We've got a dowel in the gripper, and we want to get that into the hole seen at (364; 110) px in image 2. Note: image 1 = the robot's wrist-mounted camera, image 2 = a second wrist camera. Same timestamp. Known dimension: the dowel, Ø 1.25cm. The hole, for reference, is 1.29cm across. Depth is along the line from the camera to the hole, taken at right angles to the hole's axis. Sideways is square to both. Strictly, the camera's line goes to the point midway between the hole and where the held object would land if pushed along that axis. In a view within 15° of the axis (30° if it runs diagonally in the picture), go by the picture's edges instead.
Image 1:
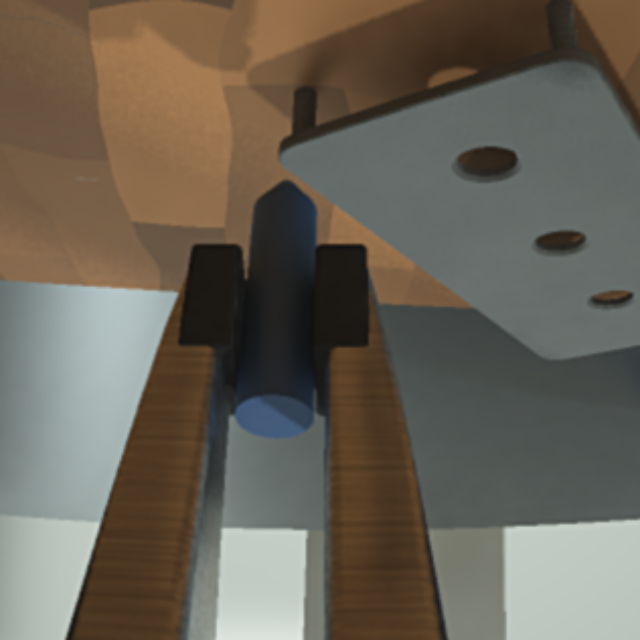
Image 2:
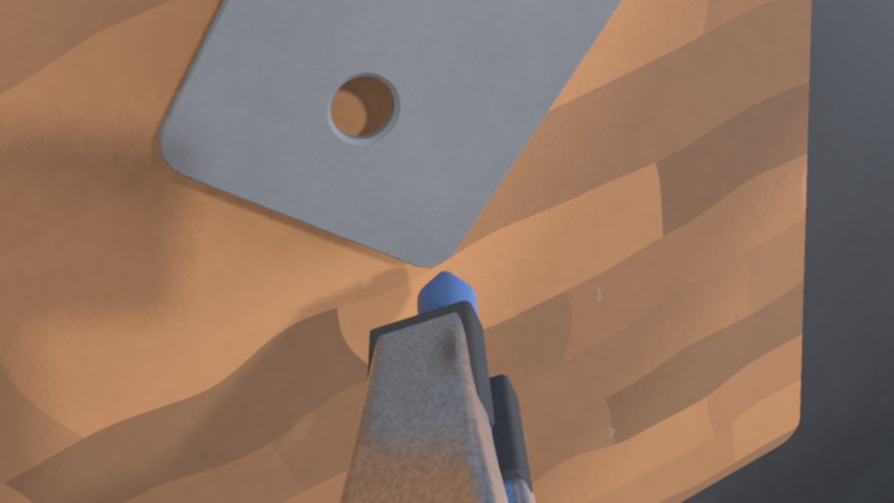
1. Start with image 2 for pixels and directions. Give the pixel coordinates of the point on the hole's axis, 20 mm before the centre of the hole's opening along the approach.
(395, 150)
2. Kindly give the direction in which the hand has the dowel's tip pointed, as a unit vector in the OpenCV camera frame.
[-0.05, -0.62, 0.78]
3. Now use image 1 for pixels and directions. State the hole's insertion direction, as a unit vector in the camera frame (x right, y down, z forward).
[0.03, -0.90, 0.44]
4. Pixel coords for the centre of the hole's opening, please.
(487, 165)
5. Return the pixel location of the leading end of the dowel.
(286, 186)
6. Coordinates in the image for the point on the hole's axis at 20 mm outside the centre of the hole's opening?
(492, 253)
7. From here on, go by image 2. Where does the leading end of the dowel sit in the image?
(444, 277)
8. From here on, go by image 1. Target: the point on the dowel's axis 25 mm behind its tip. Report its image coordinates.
(281, 280)
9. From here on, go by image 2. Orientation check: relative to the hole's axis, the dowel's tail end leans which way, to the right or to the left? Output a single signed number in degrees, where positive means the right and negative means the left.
-19
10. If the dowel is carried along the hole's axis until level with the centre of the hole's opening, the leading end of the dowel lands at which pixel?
(433, 260)
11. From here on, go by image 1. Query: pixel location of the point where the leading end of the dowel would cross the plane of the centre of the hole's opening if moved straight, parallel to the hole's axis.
(288, 156)
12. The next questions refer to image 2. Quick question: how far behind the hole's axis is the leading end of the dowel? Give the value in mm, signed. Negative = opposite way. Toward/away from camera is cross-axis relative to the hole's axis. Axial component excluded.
40.3
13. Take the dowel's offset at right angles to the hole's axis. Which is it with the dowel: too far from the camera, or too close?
Too far from the camera, 40.3 mm.
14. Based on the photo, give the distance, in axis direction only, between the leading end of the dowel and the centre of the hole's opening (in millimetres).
7.1
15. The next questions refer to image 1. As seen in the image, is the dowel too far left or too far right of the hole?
Too far left
